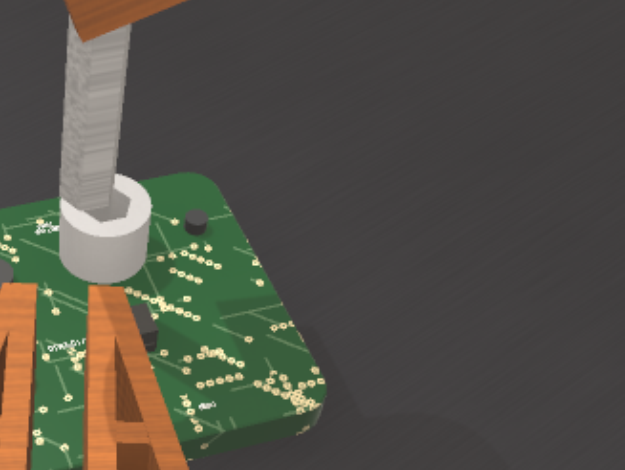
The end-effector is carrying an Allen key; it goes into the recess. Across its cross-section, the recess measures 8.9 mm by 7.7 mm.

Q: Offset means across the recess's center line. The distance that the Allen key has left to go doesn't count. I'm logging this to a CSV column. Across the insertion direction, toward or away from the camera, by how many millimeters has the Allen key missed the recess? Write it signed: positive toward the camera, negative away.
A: 12
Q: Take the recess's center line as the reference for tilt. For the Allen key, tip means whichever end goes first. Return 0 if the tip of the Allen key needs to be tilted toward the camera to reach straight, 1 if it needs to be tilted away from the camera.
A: 0
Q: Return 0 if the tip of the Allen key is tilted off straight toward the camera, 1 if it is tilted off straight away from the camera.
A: 1
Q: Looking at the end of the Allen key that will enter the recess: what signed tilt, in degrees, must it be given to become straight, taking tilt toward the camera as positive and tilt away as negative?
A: 3.1°
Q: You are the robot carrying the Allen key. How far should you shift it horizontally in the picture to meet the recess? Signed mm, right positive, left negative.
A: +3 mm
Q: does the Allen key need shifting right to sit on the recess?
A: yes
